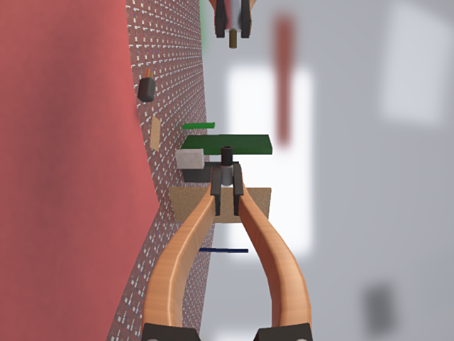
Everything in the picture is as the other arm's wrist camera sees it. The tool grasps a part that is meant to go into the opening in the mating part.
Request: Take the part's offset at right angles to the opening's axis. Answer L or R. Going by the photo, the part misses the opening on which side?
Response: R

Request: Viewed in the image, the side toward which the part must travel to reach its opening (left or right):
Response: Left

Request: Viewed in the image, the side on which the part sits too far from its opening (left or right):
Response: Right
